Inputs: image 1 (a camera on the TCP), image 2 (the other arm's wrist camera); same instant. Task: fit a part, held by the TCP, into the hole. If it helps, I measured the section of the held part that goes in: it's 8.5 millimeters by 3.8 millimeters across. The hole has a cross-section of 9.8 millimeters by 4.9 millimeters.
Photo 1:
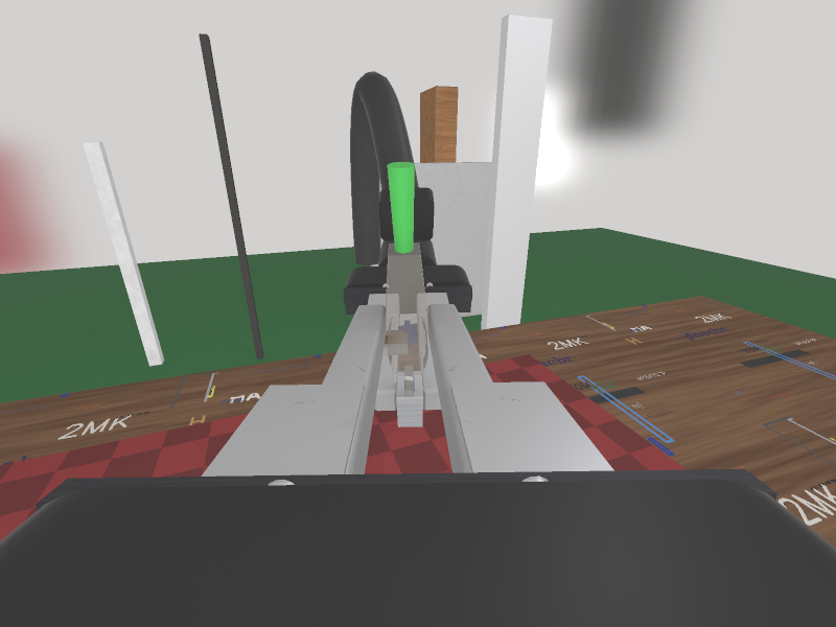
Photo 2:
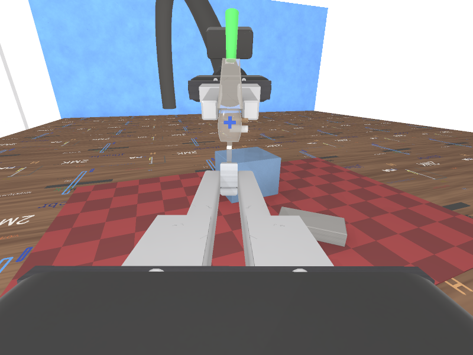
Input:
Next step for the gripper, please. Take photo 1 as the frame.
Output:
Tilt the part's rear end 5.5 deg toward the viewer, pivoting on its tip. Move the part 5.5 mm away from the viewer. Then guide it straight in.
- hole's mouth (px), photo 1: (409, 383)
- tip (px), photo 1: (409, 391)
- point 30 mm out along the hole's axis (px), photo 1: (408, 338)
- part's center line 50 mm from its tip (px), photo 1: (406, 302)
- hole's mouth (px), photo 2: (229, 162)
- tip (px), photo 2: (229, 161)
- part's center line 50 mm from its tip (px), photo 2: (230, 95)
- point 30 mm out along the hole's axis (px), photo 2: (229, 123)
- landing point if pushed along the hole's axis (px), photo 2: (229, 162)
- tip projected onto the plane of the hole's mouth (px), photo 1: (409, 392)

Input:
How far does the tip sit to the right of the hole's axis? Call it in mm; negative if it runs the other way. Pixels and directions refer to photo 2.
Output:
0.0
